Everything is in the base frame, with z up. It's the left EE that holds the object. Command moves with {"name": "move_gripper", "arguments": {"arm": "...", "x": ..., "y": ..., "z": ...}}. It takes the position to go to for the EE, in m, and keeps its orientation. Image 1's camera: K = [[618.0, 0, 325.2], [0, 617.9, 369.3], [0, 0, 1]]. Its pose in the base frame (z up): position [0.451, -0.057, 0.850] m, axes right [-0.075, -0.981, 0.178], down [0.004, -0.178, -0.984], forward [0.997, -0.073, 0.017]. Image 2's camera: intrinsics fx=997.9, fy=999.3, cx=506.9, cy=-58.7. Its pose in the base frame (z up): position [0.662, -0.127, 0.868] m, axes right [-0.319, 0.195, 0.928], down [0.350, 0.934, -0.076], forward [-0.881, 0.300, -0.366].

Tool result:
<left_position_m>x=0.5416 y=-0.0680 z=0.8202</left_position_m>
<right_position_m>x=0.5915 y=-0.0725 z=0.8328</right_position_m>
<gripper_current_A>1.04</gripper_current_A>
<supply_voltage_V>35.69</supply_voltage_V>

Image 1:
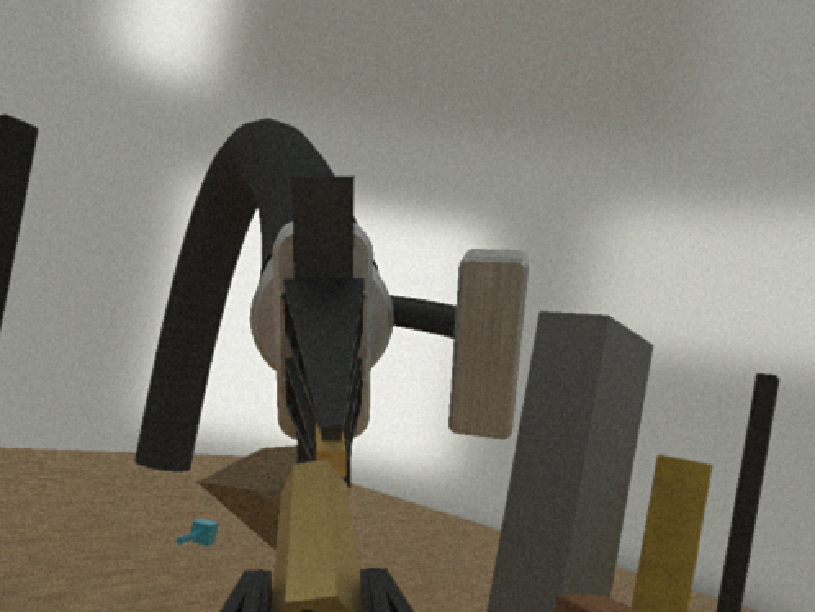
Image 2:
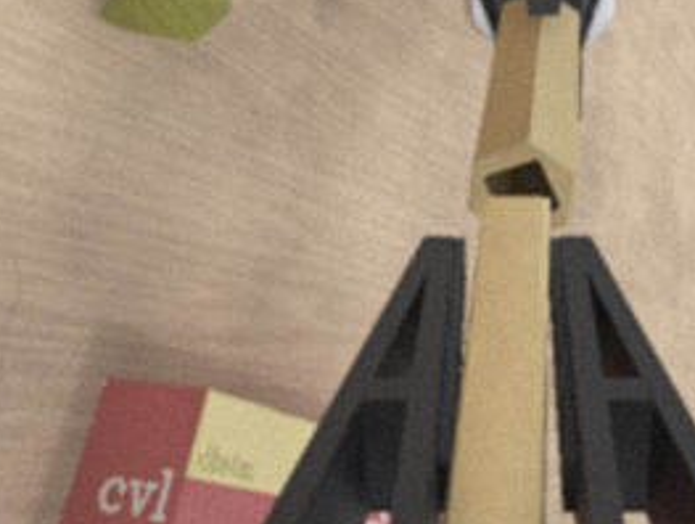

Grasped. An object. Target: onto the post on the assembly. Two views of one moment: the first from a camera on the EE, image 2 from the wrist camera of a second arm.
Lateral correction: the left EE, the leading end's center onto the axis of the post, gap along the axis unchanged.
{"name": "move_gripper", "arguments": {"arm": "left", "x": 0.5414, "y": -0.0718, "z": 0.8208}}
